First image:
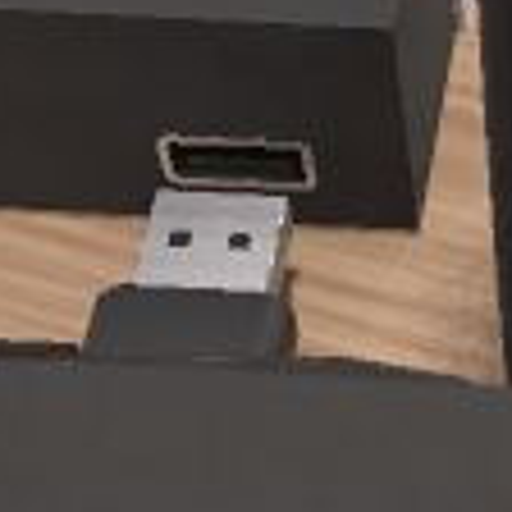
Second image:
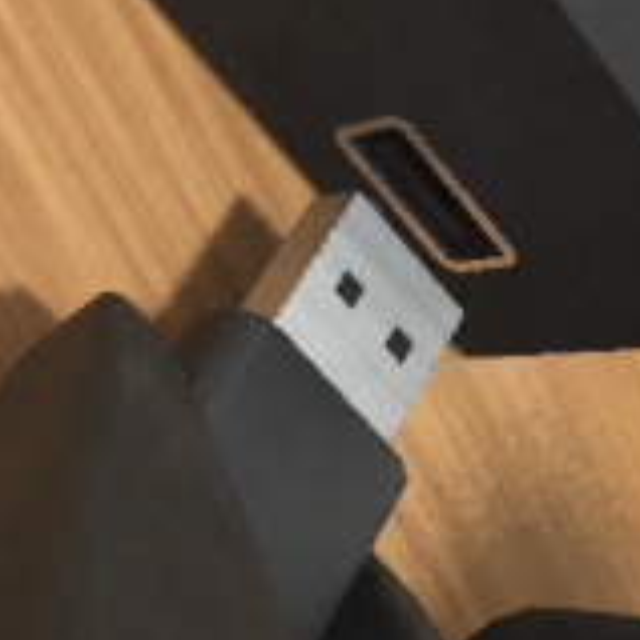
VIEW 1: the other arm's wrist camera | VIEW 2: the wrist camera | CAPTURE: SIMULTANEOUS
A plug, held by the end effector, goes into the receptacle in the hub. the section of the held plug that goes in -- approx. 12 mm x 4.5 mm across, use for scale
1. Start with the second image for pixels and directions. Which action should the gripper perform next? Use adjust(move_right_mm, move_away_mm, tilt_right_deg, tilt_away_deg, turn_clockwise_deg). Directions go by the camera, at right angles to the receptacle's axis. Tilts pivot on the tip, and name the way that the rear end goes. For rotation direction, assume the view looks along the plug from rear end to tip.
adjust(0.0, 0.0, 0, 0, 0)
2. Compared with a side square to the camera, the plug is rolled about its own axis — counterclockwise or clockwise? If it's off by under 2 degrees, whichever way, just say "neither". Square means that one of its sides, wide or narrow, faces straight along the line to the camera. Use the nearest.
Clockwise
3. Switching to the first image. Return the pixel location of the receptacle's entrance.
(237, 163)
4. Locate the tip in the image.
(226, 207)
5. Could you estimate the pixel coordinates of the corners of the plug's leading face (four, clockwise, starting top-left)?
(156, 188), (288, 194), (295, 226), (164, 220)
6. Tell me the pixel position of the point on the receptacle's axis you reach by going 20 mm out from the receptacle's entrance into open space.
(192, 337)
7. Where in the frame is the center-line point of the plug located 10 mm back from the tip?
(203, 294)
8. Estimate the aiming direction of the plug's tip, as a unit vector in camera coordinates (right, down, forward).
[0.06, -0.76, 0.65]
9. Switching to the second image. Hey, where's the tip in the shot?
(389, 254)
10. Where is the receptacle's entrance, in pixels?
(425, 196)
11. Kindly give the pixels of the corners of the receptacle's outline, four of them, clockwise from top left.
(344, 137), (398, 125), (506, 255), (450, 262)
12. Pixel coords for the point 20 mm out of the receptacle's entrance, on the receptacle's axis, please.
(282, 428)
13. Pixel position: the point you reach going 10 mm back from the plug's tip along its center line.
(318, 370)
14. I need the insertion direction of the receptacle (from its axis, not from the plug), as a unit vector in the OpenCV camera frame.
[0.54, -0.74, 0.39]
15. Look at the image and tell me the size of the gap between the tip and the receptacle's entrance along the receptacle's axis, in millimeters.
5.3
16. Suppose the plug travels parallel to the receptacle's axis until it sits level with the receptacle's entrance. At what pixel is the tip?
(425, 197)
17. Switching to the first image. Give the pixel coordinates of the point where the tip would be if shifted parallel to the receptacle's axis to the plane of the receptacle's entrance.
(237, 163)
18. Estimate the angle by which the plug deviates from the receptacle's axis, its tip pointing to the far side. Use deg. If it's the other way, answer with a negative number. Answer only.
0.1
